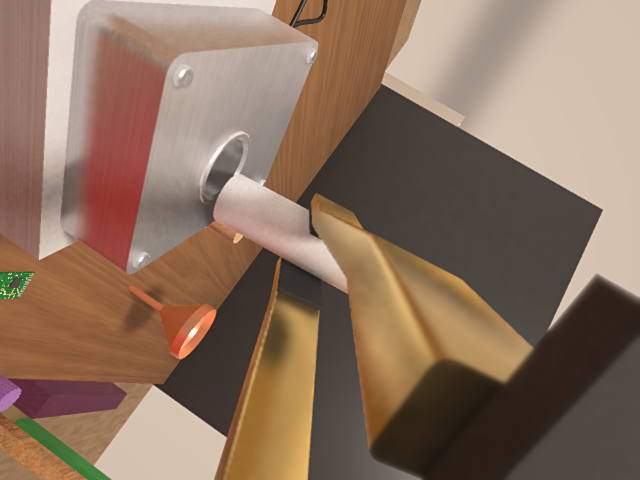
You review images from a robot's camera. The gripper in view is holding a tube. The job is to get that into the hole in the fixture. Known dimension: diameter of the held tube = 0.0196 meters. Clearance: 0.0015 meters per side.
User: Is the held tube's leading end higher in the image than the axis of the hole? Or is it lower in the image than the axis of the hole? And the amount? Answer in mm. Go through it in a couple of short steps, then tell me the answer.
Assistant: Leading end at [229, 197], hole at [227, 169]
Gap along the axis ≈ 3.3 mm
Pushed straight in, it lands at [222, 193]
Its miss has a component of 22.6 px toward the bottom of the picture
Scale that way ≈ 2.75 px/mm
Offset = 22.6 / 2.75 = 8.2 mm
Answer: 8.2 mm lower

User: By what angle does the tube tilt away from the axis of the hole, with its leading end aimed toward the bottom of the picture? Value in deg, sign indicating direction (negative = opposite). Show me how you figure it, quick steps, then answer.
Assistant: Leading end at [229, 197]
30 mm back along its center line: [298, 235]
If it were straight, that would be at [296, 240]
The difference has a component of 5.5 px toward the top of the picture
At about 2.75 px/mm, that's 5.5 / 2.75 = 2.0 mm
Its rear end leans asin(2.0 / 30) = 4° that way, so its leading end points toward the bottom of the picture
Answer: 4

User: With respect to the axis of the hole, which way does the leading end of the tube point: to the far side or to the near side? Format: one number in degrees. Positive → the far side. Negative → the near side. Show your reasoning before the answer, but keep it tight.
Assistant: If it were straight, the tube would be seen about 70° from end-on
It's seen about 69° from end-on
Its rear end leans 70 - 69 = 1° to the near side, so its leading end points to the far side
Answer: 1

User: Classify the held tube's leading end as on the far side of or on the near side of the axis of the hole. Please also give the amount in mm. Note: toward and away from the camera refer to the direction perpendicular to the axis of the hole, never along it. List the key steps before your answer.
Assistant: Leading end at [229, 197], hole at [227, 169]
Gap along the axis ≈ 3.3 mm
Pushed straight in, it lands at [222, 193]
Its miss has a component of 8.2 px to the far side
Scale that way ≈ 1.03 px/mm
Offset = 8.2 / 1.03 = 8.0 mm
Answer: 8.0 mm to the far side

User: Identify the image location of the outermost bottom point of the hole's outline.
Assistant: [210, 196]

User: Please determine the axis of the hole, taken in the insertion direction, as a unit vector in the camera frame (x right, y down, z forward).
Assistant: [-0.84, -0.53, 0.12]

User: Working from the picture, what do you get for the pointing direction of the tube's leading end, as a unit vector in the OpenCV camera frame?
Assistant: [-0.87, -0.47, 0.14]

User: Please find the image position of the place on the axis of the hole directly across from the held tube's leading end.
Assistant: [234, 174]
